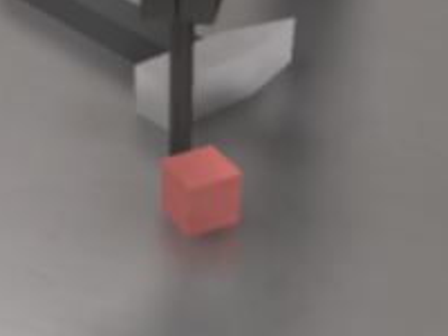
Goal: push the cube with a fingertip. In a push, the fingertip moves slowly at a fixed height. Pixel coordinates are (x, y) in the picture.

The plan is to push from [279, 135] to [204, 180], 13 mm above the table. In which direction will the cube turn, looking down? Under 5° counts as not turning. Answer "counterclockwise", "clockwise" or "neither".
counterclockwise
